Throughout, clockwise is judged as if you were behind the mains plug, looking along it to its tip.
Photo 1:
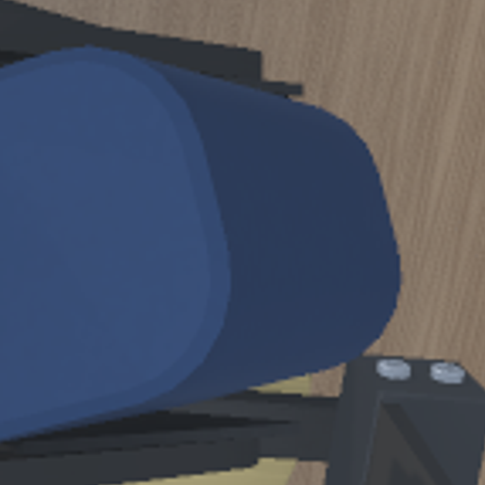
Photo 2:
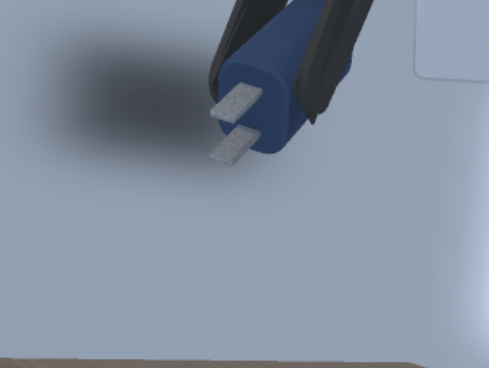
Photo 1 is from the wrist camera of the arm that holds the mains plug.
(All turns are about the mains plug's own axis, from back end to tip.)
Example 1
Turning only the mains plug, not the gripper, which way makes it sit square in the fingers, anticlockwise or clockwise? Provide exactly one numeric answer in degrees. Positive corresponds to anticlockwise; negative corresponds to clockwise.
-15
